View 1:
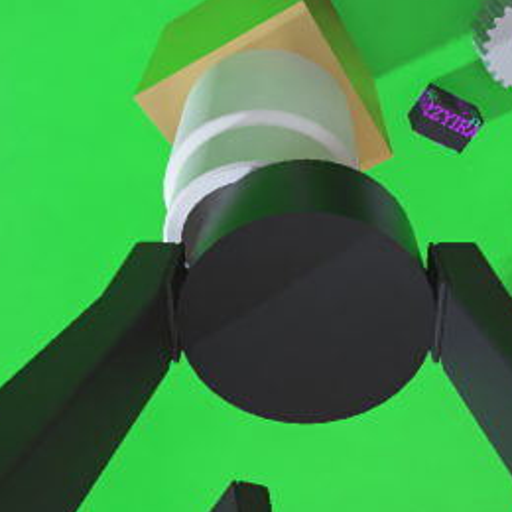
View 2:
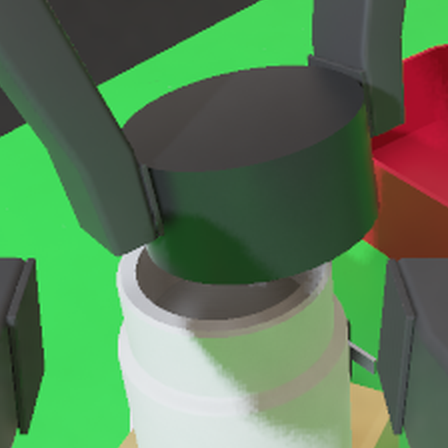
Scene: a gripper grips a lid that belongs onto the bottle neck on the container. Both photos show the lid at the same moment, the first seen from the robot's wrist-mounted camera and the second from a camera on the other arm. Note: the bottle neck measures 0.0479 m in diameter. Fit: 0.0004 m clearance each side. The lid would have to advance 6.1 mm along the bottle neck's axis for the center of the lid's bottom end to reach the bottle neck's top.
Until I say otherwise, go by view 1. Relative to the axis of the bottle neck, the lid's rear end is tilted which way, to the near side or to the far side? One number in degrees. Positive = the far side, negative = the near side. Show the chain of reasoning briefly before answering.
Leading end at [306, 260]
20 mm back along its center line: [306, 309]
If it were straight, that would be at [308, 321]
The difference has a component of 10.4 px to the near side
At about 3.4 px/mm, that's 10.4 / 3.4 = 3.1 mm
Its rear end leans asin(3.1 / 20) = 9° that way, so its leading end points to the far side
Answer: -9

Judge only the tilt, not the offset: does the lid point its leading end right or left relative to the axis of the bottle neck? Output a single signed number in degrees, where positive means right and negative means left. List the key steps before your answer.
Leading end at [306, 260]
20 mm back along its center line: [306, 309]
If it were straight, that would be at [308, 321]
The difference has a component of 2.5 px left
At about 4.7 px/mm, that's 2.5 / 4.7 = 0.5 mm
Its rear end leans asin(0.5 / 20) = 1° that way, so its leading end points right
Answer: 1

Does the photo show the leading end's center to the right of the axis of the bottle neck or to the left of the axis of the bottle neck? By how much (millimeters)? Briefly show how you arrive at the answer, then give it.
Leading end at [306, 260], bottle neck at [261, 245]
Gap along the axis ≈ 6.1 mm
Pushed straight on, it lands at [306, 244]
Its miss has a component of 44.7 px right
Scale that way ≈ 4.06 px/mm
Offset = 44.7 / 4.06 = 11.0 mm
Answer: right, 11.0 mm
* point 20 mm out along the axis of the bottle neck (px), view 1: [258, 302]
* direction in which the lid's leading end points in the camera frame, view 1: [-0.01, -0.43, 0.90]
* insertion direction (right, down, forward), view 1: [-0.03, -0.57, 0.82]
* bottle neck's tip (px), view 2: [223, 260]
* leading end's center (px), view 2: [261, 219]
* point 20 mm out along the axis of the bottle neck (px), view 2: [213, 186]
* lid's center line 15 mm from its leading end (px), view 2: [248, 159]
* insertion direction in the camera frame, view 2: [0.10, 0.82, 0.56]
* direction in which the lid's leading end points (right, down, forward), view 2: [0.20, 0.87, 0.45]
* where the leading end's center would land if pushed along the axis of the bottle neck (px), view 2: [263, 241]
